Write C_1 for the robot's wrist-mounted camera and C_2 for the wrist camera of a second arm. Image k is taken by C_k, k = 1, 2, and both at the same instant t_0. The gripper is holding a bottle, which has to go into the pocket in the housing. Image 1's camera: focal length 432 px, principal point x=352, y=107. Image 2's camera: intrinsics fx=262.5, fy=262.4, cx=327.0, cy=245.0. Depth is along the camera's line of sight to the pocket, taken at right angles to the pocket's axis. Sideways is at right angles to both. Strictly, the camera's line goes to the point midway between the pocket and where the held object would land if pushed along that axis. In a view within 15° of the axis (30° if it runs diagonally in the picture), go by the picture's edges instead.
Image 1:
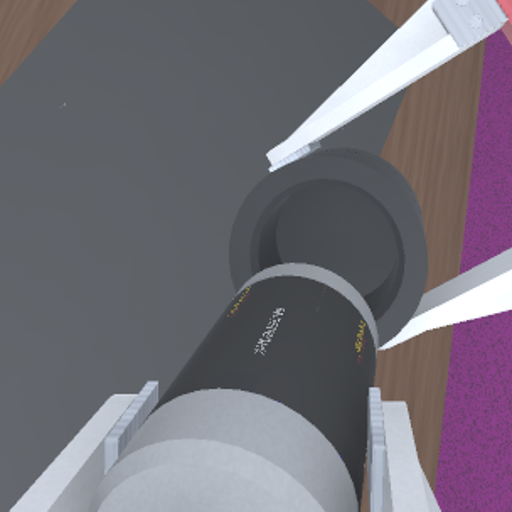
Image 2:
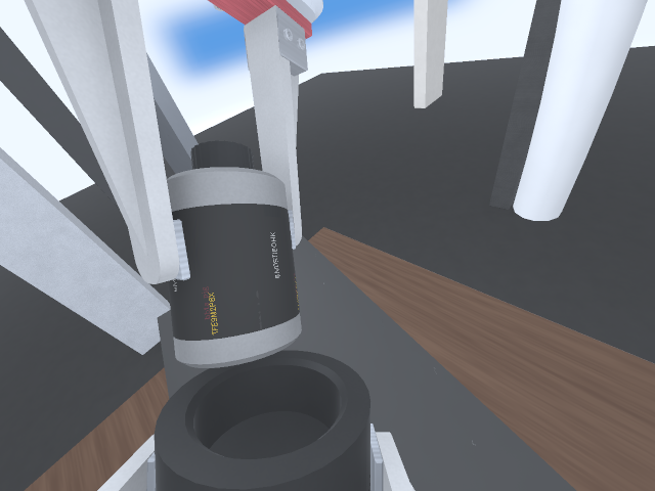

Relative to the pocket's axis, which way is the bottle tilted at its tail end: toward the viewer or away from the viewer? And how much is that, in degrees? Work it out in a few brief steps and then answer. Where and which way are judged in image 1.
If it were straight, the bottle would be seen about 29° from end-on
It's seen about 37° from end-on
Its tail end leans 37 - 29 = 8° away from the viewer, so its leading end points toward the viewer
So: Away, 8°
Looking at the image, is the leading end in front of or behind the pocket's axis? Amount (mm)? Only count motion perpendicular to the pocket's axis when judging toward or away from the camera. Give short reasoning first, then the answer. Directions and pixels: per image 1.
Image 1: leading end at x=303, y=331, pocket at x=325, y=257
Image 2: leading end at x=243, y=344, pocket at x=271, y=393
Let g be the gap along the axis, d the offset away from image 1's camera, and s the offset to the right in image 1
s ≈ 4.1 mm
In image 1 it looks 20.0 mm out along the axis: 0.36 g + 0.93 d - 0.04 s = 20.0
In image 2 it looks 16.9 mm out along the axis: 0.85 g + 0.5 d - 0.17 s = 16.9
Solving: g = 10.3 mm, d = 17.7 mm
So: Behind, 17.7 mm
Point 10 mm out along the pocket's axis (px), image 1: x=318, y=269
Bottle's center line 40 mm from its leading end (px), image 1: x=251, y=463
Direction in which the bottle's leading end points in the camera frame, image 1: [0.13, -0.12, 0.98]
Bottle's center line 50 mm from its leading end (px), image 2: x=228, y=208
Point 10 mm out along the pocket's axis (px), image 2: x=271, y=362
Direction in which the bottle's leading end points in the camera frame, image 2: [0.12, 0.99, -0.03]
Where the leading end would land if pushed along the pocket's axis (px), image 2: x=244, y=372
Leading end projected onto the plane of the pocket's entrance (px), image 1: x=311, y=314
